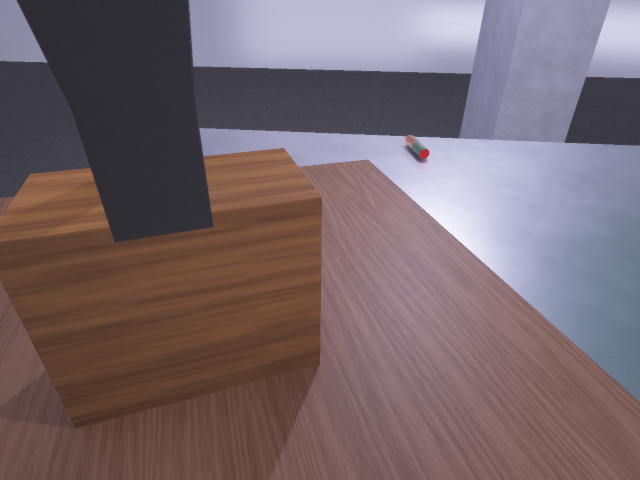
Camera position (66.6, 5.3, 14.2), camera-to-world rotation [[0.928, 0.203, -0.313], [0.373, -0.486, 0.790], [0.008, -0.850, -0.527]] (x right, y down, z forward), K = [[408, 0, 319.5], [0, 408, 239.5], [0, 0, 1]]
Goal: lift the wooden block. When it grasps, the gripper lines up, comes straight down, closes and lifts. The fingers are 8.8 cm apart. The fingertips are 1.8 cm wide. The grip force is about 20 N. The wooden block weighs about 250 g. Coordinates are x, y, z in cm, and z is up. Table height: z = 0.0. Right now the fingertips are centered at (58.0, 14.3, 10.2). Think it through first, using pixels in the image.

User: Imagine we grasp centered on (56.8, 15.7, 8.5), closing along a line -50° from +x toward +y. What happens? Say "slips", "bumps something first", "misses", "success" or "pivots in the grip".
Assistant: Open fingertips: (169, 140) and (175, 242)
Their height above the table: 8.5 cm
Way in: clear.
Between the pads: nothing. They close 0.3 cm short of it.
Answer: misses
